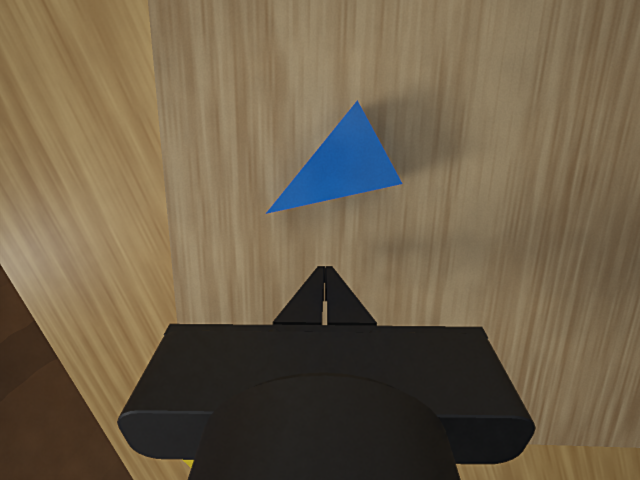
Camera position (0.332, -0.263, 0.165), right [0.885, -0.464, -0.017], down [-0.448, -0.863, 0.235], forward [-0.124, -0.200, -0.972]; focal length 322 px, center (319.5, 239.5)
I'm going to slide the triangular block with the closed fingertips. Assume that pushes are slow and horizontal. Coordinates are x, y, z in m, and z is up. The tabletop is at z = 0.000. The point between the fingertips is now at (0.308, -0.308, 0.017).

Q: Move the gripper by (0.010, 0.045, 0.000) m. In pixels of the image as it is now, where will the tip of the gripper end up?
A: (298, 178)

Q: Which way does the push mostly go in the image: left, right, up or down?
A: up

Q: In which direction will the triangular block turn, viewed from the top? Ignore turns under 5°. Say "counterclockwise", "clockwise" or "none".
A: clockwise

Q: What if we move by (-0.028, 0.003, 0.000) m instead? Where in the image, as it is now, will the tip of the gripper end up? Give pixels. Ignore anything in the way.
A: (272, 291)

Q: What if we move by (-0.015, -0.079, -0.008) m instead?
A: (366, 397)

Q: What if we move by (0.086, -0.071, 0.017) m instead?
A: (571, 335)

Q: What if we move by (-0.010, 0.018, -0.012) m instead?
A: (292, 243)
